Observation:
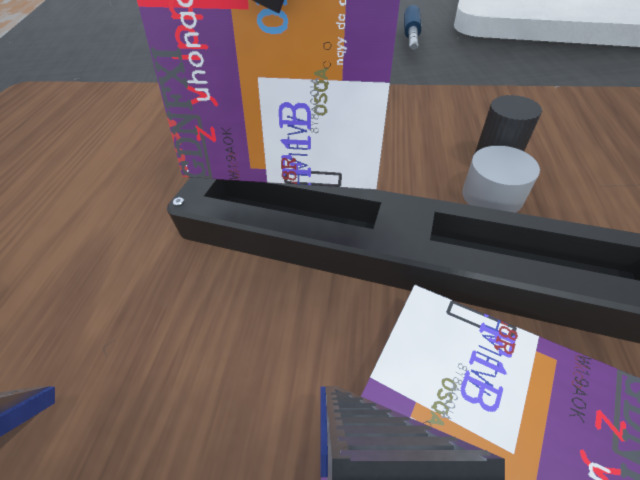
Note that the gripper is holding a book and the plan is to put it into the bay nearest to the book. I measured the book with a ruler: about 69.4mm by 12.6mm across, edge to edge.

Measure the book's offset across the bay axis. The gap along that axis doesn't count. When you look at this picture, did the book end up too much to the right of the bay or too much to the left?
left
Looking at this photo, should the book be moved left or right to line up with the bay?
It should be moved right.
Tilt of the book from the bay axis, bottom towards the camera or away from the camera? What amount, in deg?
towards, 10 degrees
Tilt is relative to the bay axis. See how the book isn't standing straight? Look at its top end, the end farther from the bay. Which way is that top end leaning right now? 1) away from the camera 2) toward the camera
1
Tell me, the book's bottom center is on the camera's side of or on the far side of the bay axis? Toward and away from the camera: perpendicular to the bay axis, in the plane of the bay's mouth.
camera's side
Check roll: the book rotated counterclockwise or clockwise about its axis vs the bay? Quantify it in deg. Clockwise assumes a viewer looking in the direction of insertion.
counterclockwise, 12 degrees
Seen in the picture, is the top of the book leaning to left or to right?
right
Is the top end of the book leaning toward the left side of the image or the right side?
Right side
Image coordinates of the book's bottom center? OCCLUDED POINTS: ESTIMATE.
(280, 174)
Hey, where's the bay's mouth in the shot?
(289, 199)
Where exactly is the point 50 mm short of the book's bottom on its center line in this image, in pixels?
(270, 15)
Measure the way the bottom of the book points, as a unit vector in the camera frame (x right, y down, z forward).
[-0.01, 0.78, 0.63]
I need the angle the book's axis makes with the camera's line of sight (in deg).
62 degrees
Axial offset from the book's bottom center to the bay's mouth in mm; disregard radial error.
14.7 mm
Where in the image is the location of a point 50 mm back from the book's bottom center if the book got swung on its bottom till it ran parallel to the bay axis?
(254, 24)
